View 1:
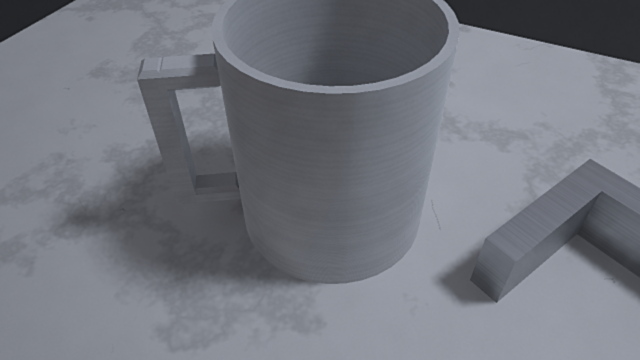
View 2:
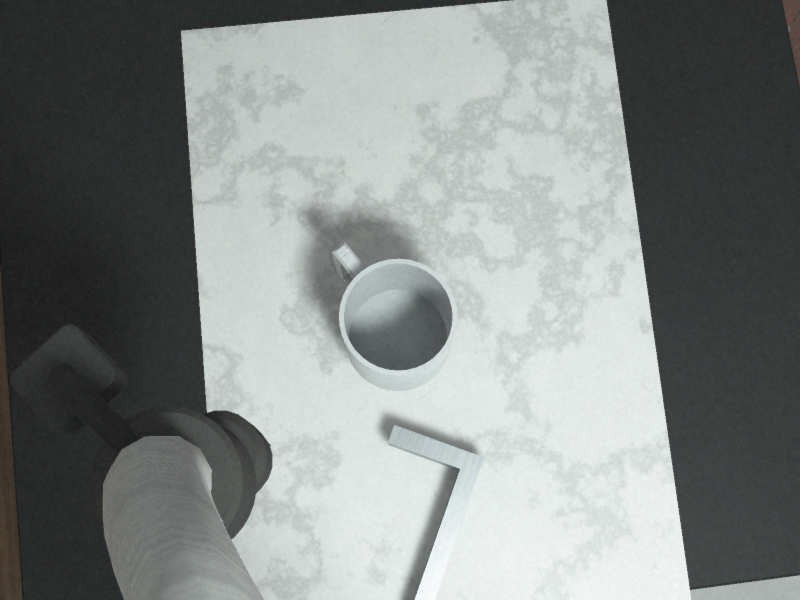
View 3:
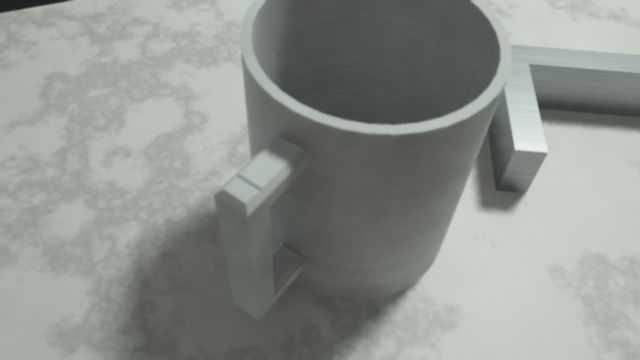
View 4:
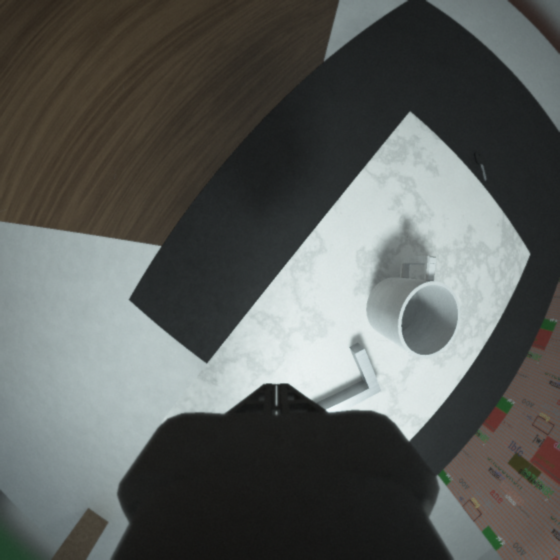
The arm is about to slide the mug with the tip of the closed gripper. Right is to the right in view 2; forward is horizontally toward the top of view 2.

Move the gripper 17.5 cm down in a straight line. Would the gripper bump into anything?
No.
